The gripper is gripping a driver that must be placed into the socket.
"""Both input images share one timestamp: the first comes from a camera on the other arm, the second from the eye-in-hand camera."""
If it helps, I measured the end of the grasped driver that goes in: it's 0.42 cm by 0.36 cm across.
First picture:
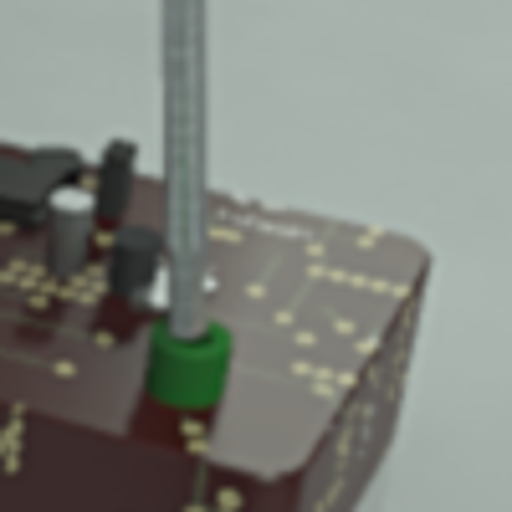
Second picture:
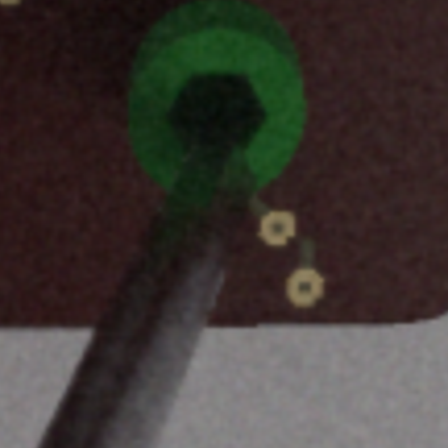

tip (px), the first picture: (187, 331)
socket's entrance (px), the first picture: (191, 336)
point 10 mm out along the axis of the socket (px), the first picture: (204, 250)
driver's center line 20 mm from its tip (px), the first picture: (185, 150)
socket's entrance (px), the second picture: (216, 115)
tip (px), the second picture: (215, 179)
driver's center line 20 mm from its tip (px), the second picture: (149, 329)
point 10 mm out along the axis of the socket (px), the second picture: (218, 180)
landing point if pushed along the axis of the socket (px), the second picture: (215, 167)
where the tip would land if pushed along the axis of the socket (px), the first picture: (184, 347)
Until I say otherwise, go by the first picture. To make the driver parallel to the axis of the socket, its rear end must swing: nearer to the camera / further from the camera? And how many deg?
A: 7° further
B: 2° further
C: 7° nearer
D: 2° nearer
D
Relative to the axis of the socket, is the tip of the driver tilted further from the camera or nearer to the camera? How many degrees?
2° nearer
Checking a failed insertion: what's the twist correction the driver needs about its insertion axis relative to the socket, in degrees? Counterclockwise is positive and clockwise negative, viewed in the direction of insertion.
-4°
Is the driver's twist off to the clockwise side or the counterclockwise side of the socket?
counterclockwise
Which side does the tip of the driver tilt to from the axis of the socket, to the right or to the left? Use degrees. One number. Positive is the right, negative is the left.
+8
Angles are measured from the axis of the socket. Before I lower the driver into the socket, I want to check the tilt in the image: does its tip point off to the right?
Yes
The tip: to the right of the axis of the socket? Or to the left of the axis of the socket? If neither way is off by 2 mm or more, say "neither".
neither
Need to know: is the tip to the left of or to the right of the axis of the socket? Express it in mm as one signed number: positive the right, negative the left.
-1
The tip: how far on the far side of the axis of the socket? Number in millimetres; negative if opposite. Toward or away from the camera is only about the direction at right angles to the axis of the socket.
-2
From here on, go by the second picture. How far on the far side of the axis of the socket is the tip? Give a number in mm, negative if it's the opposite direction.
+3
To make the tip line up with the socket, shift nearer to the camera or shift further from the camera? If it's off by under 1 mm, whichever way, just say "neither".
nearer
